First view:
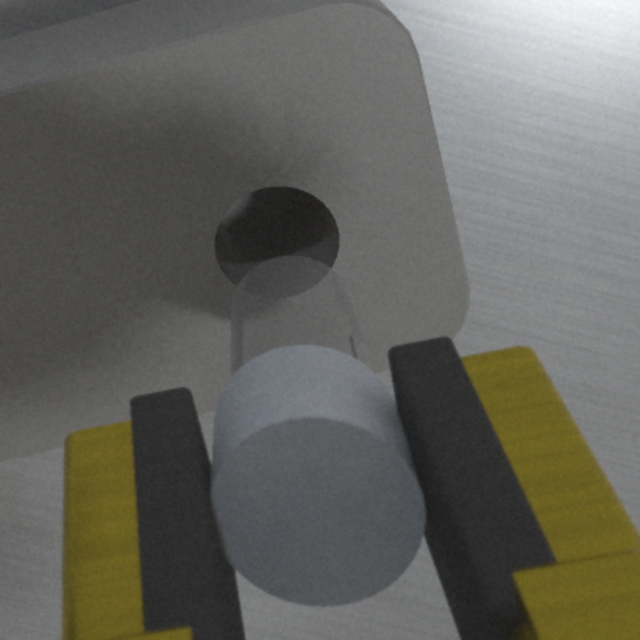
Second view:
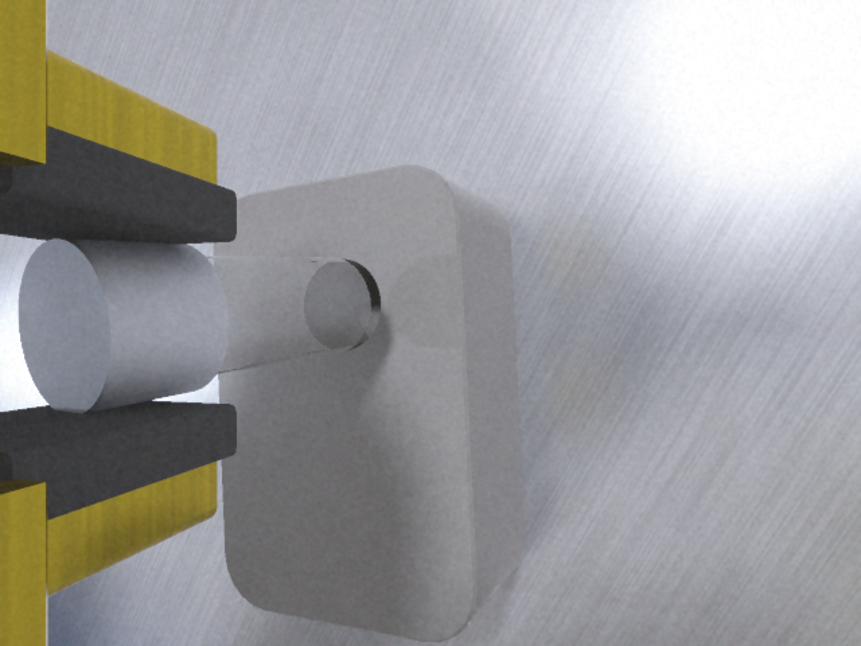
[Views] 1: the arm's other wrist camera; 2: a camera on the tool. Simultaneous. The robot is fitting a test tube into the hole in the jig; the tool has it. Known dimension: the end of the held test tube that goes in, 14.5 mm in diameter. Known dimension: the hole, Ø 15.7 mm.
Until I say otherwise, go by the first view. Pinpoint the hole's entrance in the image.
(276, 243)
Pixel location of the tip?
(292, 309)
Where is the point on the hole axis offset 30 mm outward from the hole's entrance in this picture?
(319, 380)
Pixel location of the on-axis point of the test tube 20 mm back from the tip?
(301, 390)
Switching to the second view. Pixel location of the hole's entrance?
(341, 305)
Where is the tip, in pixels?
(337, 304)
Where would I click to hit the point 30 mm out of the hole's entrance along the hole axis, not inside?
(206, 298)
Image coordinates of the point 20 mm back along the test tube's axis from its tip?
(232, 313)
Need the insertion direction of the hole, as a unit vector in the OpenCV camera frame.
[0.43, 0.00, 0.90]
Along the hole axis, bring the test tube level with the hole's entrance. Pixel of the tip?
(365, 306)
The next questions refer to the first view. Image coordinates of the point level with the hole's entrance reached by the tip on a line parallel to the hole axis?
(282, 276)
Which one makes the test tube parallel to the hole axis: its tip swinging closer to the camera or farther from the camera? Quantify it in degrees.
8 degrees closer
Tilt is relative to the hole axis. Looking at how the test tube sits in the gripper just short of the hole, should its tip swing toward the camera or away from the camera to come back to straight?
Its tip should swing 8° toward the camera.
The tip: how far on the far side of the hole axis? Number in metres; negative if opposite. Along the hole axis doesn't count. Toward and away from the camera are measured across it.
0.005
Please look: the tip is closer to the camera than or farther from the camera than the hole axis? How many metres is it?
0.005 m farther
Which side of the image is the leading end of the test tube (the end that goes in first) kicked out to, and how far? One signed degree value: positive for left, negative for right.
-4°
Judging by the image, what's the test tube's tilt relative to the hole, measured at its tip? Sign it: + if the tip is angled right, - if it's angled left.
4°
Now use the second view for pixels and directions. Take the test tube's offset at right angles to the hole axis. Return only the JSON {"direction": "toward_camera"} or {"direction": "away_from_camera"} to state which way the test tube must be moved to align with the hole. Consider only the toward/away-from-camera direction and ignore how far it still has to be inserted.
{"direction": "away_from_camera"}
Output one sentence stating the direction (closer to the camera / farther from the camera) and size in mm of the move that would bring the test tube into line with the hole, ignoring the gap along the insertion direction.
Move it 5 mm farther from the camera.
